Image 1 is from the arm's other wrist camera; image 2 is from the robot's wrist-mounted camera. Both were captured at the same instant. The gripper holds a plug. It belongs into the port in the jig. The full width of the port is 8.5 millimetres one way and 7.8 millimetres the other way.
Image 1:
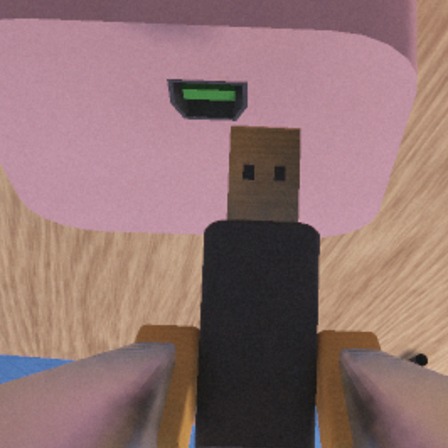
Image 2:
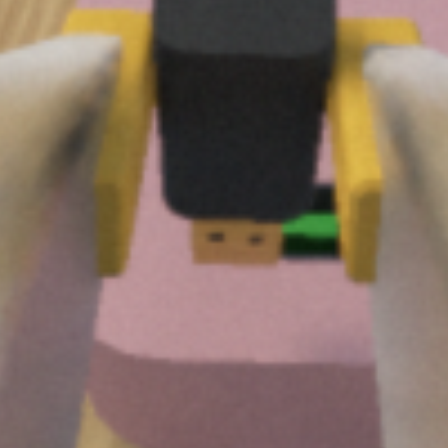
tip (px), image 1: [265, 140]
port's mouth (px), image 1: [208, 100]
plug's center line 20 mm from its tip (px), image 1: [259, 304]
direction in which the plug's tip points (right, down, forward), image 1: [0.03, -0.99, 0.16]
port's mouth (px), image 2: [307, 220]
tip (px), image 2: [236, 231]
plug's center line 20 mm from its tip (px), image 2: [240, 118]
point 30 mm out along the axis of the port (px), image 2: [328, 61]
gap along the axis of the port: 8 mm
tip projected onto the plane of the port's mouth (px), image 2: [235, 265]
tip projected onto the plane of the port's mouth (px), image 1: [267, 79]

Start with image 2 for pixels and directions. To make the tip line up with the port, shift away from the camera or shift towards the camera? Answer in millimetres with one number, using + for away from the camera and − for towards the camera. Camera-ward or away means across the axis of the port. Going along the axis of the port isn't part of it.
6

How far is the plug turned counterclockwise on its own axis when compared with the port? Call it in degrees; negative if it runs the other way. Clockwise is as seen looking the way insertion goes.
0.0

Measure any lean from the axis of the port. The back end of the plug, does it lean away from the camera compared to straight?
Yes

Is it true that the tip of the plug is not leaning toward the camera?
No

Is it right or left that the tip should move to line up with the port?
right

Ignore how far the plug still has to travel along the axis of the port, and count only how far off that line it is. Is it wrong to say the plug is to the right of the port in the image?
Yes
